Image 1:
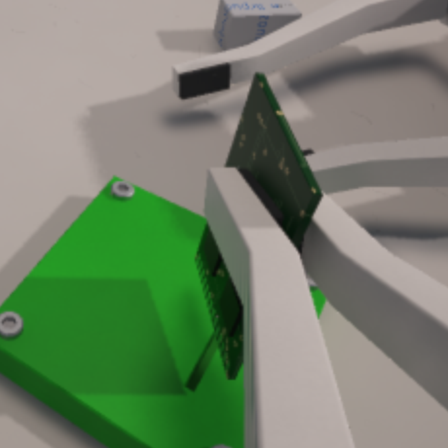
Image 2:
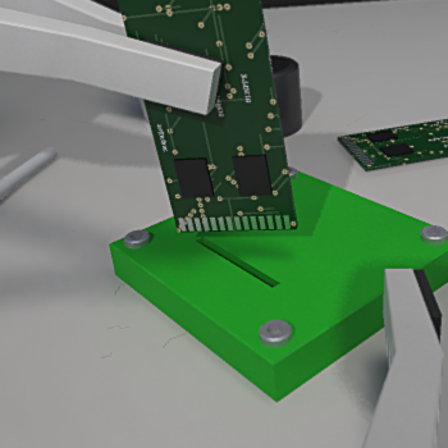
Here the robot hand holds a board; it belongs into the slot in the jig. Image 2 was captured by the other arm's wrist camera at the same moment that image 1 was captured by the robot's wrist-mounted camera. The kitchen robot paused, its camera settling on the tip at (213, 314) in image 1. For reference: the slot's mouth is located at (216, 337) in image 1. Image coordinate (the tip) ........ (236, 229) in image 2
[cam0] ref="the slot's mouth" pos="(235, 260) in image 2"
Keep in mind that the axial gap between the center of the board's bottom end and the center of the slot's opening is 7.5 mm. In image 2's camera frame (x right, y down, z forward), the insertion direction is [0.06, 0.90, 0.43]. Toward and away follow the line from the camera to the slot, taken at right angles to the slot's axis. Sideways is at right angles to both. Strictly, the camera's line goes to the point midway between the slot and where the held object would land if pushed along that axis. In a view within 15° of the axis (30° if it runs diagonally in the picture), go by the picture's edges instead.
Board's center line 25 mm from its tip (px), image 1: (240, 245)
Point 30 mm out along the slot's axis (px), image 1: (242, 248)
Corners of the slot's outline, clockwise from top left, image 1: (235, 290), (245, 295), (194, 392), (183, 385)
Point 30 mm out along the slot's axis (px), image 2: (221, 145)
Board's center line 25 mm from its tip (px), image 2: (216, 133)
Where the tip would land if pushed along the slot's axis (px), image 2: (240, 256)
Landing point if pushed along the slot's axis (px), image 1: (207, 335)
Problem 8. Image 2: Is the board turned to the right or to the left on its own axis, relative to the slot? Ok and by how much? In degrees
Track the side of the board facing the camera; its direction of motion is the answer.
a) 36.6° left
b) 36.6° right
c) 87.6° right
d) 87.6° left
b
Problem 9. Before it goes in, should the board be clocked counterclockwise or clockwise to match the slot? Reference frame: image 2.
clockwise
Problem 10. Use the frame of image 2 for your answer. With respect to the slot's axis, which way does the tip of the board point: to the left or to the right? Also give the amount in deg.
4.6° right
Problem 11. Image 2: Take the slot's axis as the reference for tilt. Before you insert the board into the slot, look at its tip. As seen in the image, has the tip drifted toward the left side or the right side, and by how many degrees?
The right side, 4.6 degrees
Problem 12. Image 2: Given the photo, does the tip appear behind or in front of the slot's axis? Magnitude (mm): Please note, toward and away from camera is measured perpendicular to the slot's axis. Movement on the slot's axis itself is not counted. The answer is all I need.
2 mm behind
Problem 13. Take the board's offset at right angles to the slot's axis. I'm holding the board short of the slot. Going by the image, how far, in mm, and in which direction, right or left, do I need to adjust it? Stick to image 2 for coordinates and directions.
1 mm, left
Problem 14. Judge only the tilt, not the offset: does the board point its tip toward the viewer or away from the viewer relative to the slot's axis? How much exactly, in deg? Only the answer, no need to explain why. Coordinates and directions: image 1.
3.2° away
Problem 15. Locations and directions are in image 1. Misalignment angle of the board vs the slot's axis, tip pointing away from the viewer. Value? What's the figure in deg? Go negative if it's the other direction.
3.2
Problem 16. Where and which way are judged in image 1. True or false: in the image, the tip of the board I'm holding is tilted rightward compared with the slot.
False
